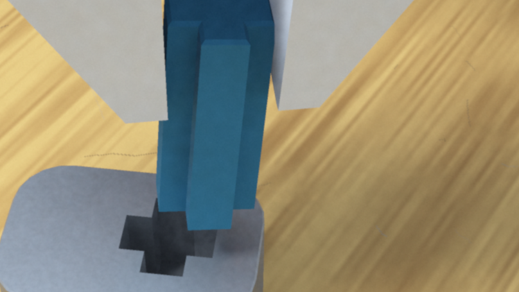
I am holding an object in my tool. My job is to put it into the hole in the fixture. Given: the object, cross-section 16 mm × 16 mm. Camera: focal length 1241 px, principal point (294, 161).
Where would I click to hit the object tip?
(204, 197)
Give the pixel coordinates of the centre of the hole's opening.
(168, 236)
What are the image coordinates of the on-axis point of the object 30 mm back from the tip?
(216, 59)
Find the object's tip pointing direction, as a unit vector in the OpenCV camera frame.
[-0.11, 0.73, 0.68]
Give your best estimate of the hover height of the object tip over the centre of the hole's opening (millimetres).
8.1 mm
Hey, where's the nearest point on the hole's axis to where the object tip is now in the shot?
(166, 207)
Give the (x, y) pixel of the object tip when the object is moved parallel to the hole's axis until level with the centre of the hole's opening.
(205, 226)
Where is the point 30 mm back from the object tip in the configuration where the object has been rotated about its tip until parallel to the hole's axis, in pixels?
(199, 74)
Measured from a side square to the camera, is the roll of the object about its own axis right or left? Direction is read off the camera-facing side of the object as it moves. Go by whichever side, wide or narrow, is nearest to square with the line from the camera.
right
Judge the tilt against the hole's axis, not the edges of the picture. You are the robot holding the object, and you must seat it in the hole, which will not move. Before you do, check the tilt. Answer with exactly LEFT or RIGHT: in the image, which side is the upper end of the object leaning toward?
RIGHT
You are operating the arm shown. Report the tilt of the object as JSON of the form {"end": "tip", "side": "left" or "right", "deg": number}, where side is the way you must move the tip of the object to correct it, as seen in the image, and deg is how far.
{"end": "tip", "side": "right", "deg": 5.1}
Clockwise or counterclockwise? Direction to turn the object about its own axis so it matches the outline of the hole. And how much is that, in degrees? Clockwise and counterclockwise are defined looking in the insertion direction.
clockwise, 13.9°
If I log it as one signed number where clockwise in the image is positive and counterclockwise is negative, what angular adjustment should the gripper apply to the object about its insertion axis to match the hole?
13.9°
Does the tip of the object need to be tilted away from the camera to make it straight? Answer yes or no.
yes
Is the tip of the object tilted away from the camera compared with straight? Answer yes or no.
no
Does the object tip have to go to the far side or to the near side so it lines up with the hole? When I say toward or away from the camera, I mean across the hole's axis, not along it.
near side
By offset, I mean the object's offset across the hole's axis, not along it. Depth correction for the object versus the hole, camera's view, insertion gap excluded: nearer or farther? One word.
nearer
